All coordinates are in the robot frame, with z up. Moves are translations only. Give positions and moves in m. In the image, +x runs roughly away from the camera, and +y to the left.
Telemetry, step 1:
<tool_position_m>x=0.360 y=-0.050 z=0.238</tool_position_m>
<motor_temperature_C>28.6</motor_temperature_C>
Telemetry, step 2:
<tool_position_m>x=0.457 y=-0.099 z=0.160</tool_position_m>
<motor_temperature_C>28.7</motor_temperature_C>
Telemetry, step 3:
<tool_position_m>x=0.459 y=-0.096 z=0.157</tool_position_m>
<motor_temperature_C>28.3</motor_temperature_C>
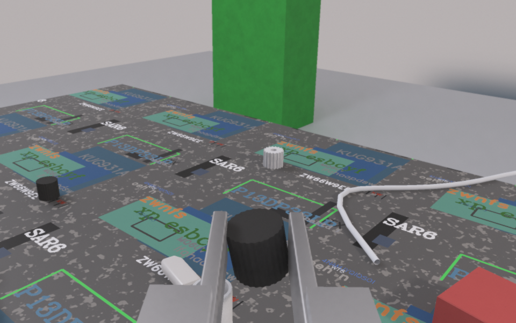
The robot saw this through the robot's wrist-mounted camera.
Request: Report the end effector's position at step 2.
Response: x=0.457 y=-0.099 z=0.160

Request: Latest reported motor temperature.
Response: 28.3 C

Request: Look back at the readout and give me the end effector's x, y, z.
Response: x=0.459 y=-0.096 z=0.157
